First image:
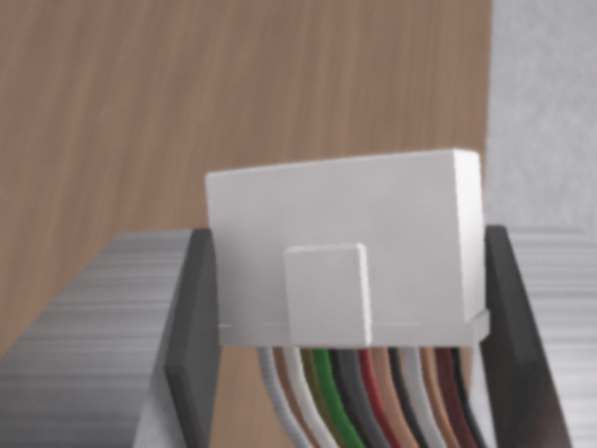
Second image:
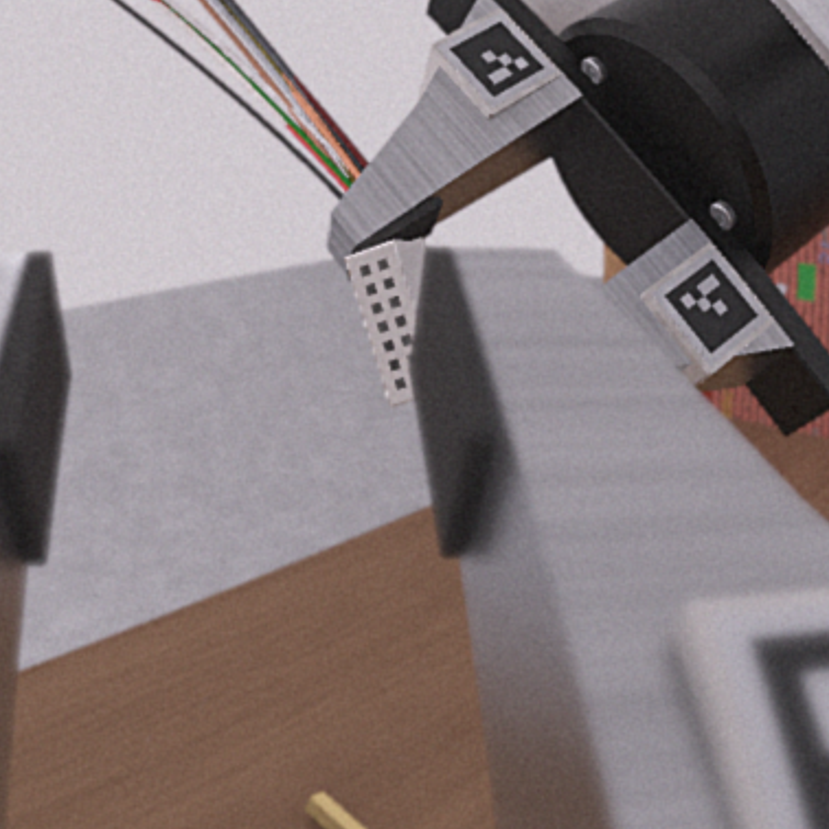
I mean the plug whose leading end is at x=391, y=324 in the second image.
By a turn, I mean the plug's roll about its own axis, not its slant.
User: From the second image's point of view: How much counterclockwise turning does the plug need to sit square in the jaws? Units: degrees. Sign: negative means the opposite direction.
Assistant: +23

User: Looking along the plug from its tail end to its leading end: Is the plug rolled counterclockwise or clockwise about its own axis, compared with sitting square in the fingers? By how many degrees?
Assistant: 23° counterclockwise

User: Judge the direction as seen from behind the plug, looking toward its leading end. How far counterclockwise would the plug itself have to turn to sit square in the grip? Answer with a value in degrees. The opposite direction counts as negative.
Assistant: -23
